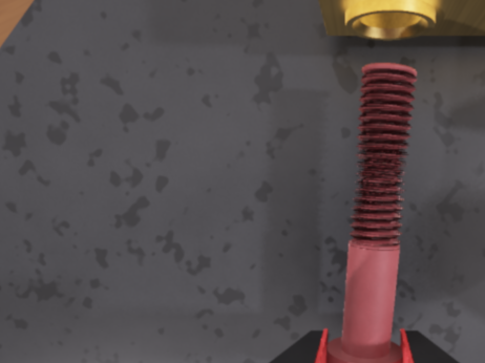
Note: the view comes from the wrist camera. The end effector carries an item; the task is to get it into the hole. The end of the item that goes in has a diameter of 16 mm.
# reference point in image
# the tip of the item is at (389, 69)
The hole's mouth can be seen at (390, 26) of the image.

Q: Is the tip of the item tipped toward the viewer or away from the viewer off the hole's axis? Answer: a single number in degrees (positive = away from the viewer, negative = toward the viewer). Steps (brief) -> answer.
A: If it were straight, the item would be seen about 77° from end-on
It's seen about 77° from end-on
Its tail end leans 77 - 77 = 0°
So: 0

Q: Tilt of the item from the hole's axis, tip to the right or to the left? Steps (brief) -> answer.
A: Tip at (389, 69)
50 mm back along its center line: (374, 246)
If it were straight, that would be at (387, 247)
The difference has a component of 13.3 px to the left
At about 3.29 px/mm, that's 13.3 / 3.29 = 4.0 mm
Its tail end leans asin(4.0 / 50) = 5° that way, so its tip points to the right
So: Right

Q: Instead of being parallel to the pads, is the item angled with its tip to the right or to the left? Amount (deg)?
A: 5° right
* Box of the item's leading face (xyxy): [363, 62, 415, 75]
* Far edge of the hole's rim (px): (389, 36)
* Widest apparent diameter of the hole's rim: 61 px
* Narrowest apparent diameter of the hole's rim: 21 px
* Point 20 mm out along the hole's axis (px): (389, 103)
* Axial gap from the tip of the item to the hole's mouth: 11.0 mm
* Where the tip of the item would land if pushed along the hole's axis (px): (390, 26)
